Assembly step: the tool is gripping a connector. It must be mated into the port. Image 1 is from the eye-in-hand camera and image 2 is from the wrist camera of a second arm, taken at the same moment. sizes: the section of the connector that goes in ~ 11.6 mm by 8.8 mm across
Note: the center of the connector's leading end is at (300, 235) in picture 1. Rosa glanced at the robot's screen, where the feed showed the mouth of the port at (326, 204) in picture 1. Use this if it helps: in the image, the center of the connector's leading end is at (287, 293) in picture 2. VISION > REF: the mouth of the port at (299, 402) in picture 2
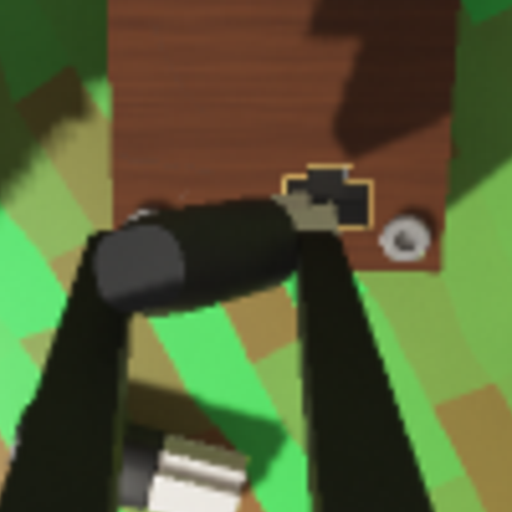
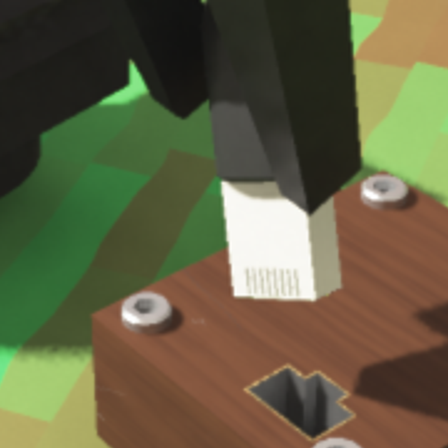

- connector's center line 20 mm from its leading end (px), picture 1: (229, 250)
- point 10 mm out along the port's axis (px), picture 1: (326, 225)
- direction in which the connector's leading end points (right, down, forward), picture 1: [0.48, -0.11, 0.87]
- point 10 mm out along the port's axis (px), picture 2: (303, 342)
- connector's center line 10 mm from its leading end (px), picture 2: (279, 214)
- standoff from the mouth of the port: 15.5 mm
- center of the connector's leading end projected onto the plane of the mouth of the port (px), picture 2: (283, 387)
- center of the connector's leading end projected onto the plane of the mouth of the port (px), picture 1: (302, 201)

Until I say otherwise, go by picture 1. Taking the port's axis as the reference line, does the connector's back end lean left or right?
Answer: left

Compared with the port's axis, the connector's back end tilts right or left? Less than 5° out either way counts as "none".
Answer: left

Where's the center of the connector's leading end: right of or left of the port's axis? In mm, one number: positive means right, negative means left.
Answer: -3.4

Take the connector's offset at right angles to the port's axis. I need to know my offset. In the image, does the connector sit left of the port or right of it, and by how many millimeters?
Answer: Left of it, 3.4 mm

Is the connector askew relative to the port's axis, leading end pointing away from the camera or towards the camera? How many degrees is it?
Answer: 12° away

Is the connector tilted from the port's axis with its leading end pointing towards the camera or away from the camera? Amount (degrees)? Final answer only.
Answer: 12° away

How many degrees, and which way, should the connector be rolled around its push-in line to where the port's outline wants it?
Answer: 17° clockwise.

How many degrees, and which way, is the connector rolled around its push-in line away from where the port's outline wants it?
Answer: 17° counterclockwise.

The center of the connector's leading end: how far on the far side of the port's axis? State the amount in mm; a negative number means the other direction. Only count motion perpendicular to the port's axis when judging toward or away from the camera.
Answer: -0.3

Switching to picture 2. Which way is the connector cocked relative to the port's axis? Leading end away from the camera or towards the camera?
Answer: towards

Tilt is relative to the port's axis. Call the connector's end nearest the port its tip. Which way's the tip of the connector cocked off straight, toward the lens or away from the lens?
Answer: Toward

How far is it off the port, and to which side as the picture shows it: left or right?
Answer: 2.2 mm to the left

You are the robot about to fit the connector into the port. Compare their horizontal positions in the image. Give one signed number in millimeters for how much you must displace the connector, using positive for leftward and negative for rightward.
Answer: -2.2 mm
